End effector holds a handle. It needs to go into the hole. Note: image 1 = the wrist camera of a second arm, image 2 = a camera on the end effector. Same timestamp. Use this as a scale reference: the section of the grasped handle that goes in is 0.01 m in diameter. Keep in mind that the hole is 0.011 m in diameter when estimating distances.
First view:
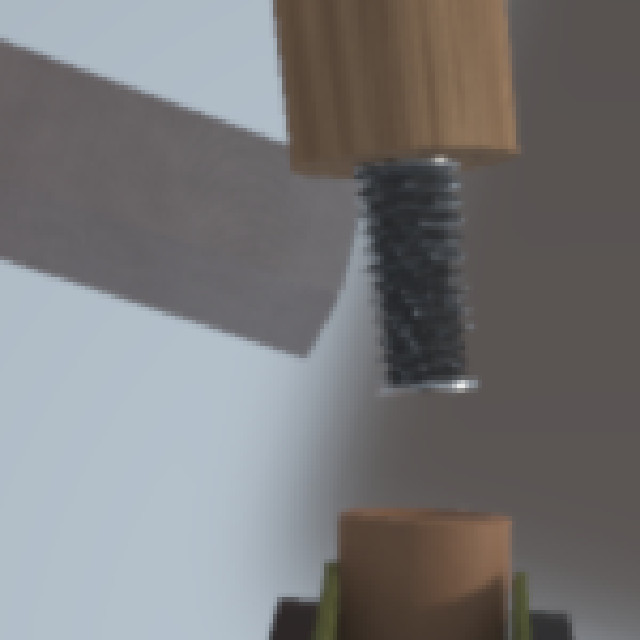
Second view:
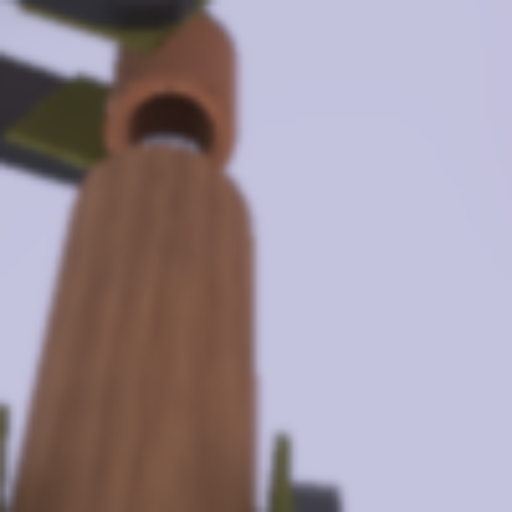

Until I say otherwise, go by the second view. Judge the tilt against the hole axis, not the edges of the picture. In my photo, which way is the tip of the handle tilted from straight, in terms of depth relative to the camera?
Away from the camera
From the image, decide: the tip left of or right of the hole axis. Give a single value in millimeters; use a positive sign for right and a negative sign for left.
-0.2
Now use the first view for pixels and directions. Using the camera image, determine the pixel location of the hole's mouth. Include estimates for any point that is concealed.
[425, 513]
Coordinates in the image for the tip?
[427, 391]
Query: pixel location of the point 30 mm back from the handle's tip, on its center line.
[394, 51]
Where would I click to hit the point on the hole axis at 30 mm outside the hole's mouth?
[432, 185]
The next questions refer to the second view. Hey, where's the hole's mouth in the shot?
[171, 135]
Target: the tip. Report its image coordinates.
[167, 175]
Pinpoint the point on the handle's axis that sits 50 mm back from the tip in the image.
[151, 340]
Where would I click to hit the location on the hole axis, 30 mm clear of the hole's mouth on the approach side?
[163, 248]
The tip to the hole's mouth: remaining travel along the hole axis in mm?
11.4 mm
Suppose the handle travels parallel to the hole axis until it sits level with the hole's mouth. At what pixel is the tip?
[170, 134]
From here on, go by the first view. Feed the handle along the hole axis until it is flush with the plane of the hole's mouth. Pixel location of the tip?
[424, 513]
